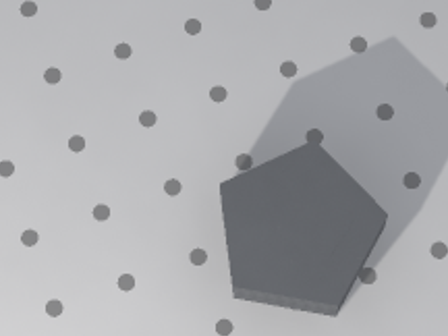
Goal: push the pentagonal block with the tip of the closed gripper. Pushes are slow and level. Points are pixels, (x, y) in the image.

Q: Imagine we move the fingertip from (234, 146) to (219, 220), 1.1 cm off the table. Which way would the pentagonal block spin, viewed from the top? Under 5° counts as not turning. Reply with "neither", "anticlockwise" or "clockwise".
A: anticlockwise

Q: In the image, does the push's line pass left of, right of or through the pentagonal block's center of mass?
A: Left of it

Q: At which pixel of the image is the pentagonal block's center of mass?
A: (298, 232)

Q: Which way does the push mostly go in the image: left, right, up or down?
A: down
